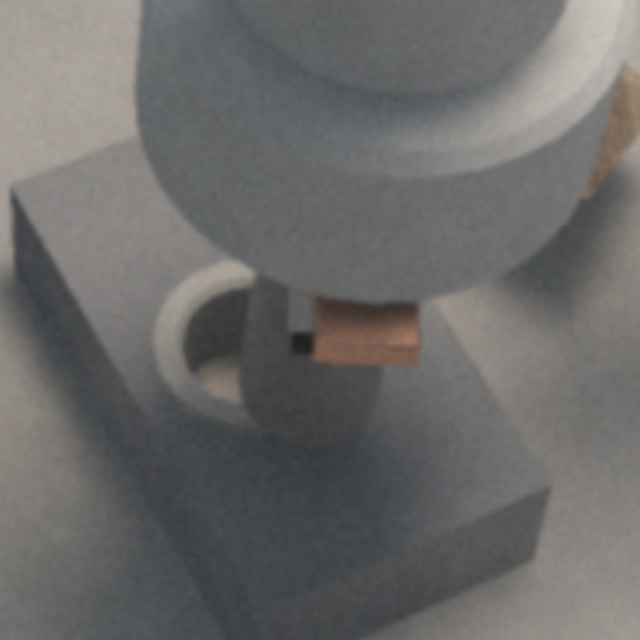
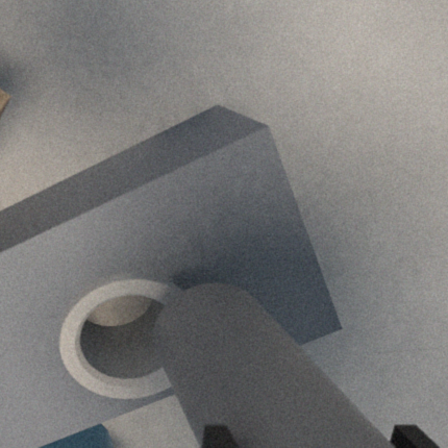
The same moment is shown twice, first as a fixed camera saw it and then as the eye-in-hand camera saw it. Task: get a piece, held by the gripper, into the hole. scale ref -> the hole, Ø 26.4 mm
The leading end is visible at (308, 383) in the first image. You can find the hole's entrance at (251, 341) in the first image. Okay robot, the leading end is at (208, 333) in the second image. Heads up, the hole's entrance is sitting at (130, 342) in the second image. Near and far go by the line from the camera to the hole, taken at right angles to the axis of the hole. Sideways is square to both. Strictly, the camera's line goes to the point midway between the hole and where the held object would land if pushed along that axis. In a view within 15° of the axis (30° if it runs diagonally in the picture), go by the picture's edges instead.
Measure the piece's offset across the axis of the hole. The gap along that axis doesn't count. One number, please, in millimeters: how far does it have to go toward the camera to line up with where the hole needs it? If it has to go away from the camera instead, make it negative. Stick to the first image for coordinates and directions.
-14.4 mm

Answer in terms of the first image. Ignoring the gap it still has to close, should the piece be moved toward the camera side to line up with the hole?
No

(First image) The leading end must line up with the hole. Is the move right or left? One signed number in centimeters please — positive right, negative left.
-1.13

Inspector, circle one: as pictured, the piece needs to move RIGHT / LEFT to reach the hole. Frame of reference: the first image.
Left

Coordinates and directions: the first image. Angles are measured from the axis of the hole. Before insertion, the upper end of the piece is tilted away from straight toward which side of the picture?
Right

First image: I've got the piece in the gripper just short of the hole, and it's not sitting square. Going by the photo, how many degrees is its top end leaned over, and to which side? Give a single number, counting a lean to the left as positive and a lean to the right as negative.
-2°
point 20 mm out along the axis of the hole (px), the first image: (256, 283)
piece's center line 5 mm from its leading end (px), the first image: (311, 369)
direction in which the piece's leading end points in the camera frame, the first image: [-0.10, 0.48, 0.87]
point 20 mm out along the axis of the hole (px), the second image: (150, 399)
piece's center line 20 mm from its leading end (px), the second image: (249, 393)
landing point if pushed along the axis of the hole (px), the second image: (194, 308)
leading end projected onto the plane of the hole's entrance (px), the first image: (305, 411)

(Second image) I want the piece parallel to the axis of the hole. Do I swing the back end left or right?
left

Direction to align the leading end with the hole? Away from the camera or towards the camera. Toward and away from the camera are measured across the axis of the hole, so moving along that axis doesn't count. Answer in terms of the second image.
away

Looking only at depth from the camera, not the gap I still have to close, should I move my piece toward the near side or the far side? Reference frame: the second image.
Toward the far side.
